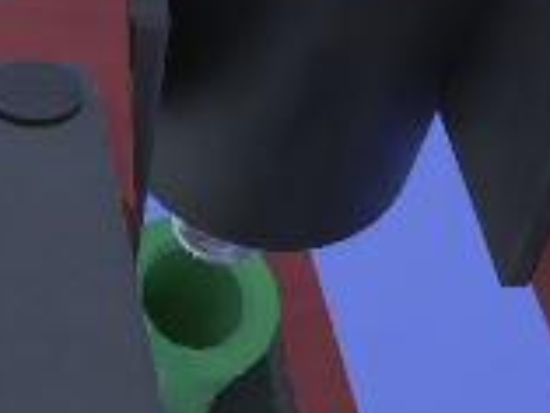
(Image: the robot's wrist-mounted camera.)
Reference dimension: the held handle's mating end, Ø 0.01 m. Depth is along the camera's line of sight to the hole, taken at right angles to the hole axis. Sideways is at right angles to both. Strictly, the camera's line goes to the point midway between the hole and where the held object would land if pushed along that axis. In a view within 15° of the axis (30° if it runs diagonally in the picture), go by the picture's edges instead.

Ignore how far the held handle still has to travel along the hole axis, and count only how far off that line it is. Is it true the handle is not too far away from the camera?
No
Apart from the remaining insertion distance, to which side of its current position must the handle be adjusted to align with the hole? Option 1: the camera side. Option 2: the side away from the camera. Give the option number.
1
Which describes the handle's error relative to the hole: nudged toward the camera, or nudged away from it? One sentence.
It's nudged away from the camera.
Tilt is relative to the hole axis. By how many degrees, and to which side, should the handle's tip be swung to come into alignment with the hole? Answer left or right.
9 degrees, left
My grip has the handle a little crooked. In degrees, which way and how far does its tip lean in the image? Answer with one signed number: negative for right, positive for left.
-9°
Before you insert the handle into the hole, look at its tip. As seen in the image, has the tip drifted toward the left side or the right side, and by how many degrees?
The right side, 9 degrees
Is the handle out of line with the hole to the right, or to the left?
left
